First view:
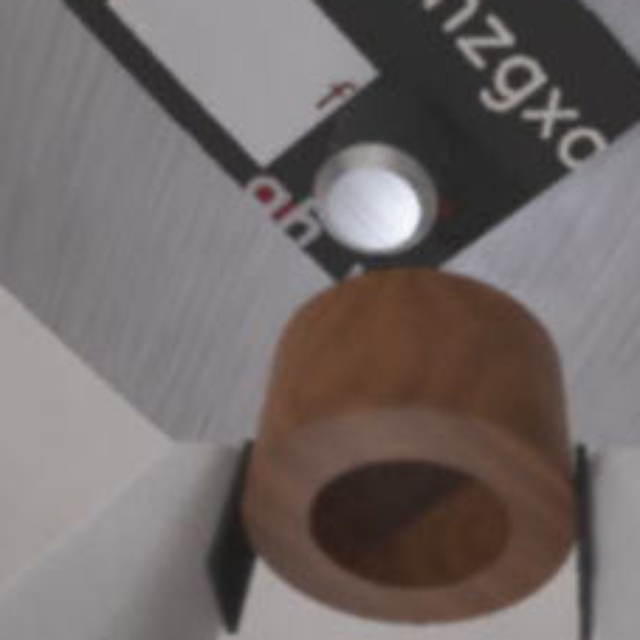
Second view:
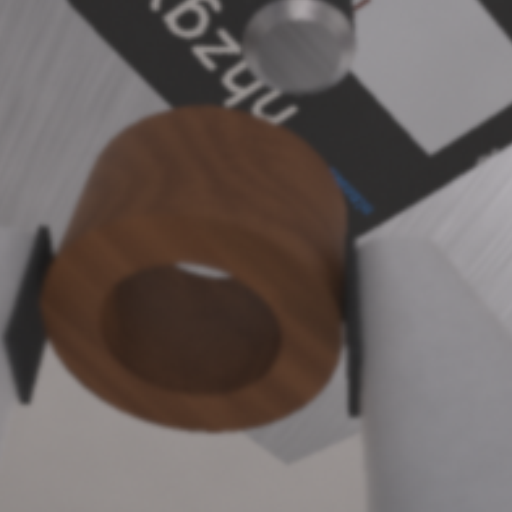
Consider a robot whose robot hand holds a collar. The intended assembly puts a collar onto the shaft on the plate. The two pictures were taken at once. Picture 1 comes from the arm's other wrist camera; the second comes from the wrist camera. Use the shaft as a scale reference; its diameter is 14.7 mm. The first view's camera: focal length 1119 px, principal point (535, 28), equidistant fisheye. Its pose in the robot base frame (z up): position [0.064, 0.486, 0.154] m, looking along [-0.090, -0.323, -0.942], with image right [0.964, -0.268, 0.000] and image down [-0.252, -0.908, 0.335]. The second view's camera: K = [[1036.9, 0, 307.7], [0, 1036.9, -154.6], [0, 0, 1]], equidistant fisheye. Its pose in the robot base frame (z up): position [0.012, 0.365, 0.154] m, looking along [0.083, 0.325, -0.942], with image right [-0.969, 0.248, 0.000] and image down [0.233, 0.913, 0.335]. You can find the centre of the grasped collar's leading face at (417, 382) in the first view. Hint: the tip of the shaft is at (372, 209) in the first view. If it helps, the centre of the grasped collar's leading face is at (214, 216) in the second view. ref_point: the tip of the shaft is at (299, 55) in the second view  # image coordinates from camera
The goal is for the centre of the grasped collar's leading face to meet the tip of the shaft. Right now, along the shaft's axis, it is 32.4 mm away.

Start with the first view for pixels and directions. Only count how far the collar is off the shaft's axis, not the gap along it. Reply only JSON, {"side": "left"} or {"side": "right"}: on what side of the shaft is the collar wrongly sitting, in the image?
{"side": "right"}
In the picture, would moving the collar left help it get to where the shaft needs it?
Yes
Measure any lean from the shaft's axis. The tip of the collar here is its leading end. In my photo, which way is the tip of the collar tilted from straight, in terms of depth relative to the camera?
Toward the camera
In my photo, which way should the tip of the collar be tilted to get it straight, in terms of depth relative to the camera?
Away from the camera
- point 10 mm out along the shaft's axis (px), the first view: (360, 253)
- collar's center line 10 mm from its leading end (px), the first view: (413, 460)
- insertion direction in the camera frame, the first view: [0.00, -0.34, 0.94]
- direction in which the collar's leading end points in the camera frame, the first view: [-0.05, -0.39, 0.92]
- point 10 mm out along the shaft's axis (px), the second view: (298, 98)
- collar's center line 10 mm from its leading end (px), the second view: (201, 279)
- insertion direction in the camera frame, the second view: [0.00, -0.34, 0.94]
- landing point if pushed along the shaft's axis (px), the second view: (234, 52)
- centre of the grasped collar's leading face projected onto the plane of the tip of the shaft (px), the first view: (443, 211)
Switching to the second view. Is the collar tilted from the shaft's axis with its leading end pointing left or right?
right
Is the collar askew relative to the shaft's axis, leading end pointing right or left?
right
